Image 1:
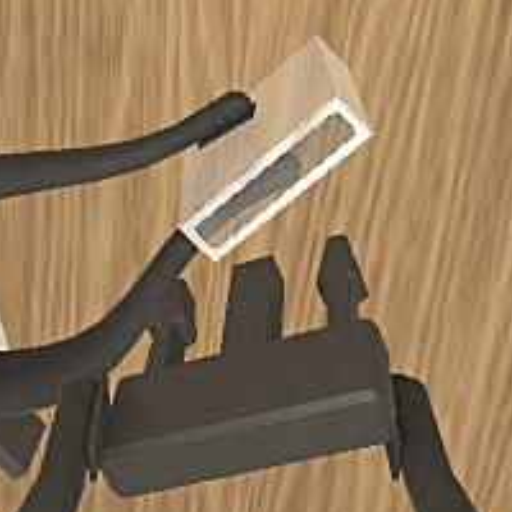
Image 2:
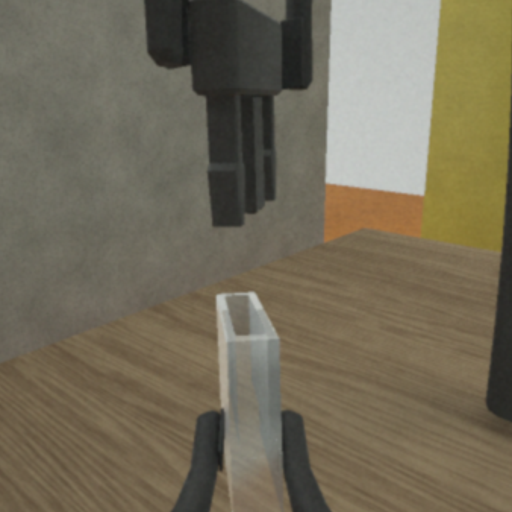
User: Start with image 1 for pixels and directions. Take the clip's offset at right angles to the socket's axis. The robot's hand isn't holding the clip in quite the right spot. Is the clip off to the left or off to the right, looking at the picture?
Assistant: It's off to the left.
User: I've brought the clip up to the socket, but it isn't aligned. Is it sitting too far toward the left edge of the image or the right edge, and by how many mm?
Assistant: The left edge, 4.0 mm
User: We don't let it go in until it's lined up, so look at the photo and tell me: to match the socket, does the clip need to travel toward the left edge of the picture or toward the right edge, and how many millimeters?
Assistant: Toward the right edge, 4.0 mm
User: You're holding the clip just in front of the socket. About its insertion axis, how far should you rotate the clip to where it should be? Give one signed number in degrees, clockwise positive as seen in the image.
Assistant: -21°
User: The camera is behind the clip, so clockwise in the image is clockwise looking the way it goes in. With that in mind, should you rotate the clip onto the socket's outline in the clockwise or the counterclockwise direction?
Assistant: Rotate it in the counterclockwise direction.
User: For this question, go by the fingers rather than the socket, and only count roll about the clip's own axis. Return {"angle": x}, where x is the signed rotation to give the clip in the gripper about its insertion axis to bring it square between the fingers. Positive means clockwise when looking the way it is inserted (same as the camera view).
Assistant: {"angle": 20}
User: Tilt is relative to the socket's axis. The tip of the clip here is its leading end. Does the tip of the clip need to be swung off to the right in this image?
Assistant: No.
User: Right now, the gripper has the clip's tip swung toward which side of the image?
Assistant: Right
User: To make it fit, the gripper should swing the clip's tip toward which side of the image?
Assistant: Left
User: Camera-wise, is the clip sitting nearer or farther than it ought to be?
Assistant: farther
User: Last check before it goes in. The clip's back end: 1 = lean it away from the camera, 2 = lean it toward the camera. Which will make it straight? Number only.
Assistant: 2
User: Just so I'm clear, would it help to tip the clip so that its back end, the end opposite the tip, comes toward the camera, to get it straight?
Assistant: Yes
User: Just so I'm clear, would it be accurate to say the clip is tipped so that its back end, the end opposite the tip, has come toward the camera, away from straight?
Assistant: No
